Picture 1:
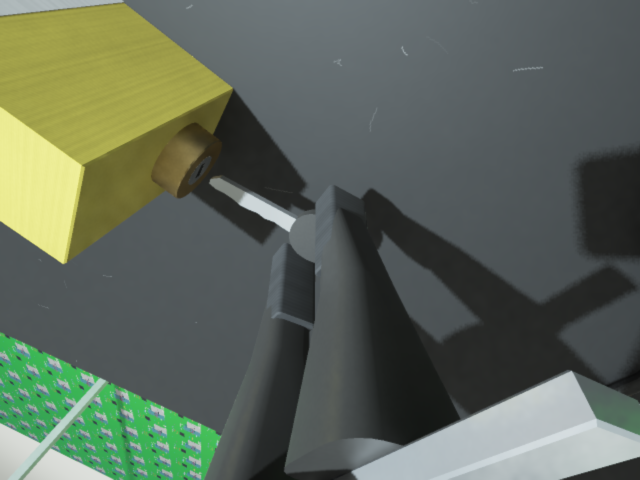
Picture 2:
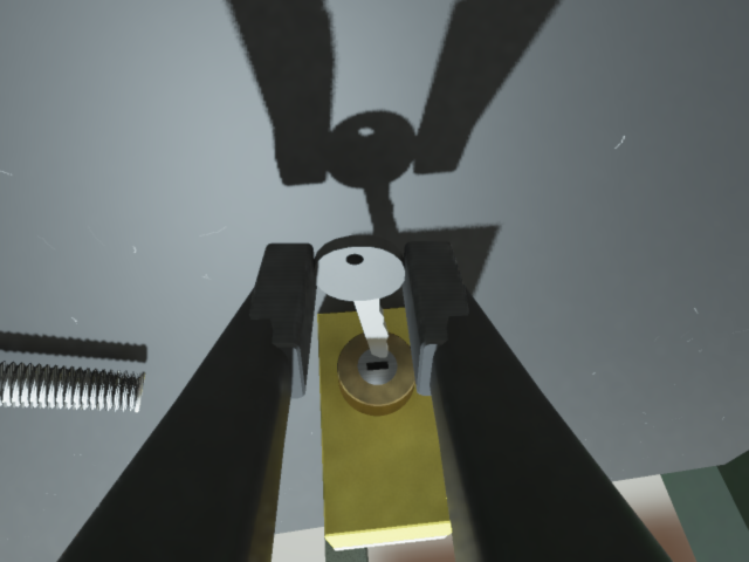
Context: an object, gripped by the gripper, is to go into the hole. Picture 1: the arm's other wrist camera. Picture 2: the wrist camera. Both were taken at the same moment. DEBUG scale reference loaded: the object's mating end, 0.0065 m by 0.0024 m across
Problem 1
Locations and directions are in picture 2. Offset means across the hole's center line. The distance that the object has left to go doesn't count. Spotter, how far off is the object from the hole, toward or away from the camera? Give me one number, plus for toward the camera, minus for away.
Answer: -2 mm
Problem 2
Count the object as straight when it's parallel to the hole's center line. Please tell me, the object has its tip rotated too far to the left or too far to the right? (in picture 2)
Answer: Too far to the right.
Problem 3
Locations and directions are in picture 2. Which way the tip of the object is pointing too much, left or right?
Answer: It points too much to the right.
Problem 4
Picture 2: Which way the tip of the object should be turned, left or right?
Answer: It should be turned to the left.
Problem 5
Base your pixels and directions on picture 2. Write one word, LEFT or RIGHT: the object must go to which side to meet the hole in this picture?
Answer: LEFT
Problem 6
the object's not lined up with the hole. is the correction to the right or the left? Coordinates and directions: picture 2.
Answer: to the left
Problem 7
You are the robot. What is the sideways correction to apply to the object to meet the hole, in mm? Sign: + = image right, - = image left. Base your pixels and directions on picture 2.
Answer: -2 mm
